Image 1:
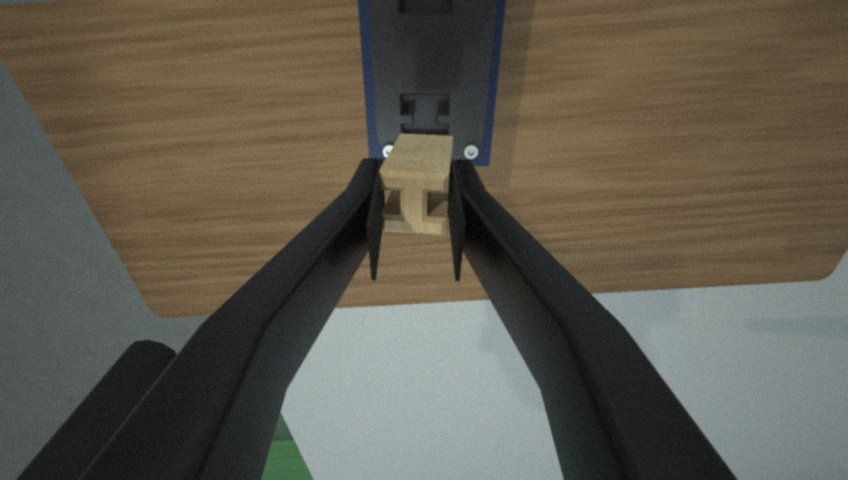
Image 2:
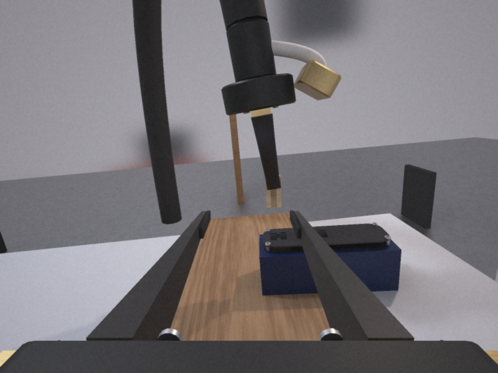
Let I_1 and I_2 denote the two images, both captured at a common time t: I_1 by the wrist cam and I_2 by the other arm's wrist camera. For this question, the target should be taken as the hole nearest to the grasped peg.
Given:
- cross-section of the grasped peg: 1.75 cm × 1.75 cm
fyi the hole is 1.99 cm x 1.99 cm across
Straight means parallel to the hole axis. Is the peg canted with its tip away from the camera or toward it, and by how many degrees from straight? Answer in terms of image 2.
Tip toward the camera, 6.1°
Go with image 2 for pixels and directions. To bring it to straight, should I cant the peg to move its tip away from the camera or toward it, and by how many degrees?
Tip away from the camera, 6.1°
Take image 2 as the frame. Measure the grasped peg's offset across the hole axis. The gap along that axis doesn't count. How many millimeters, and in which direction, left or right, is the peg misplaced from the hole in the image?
3.7 mm, left
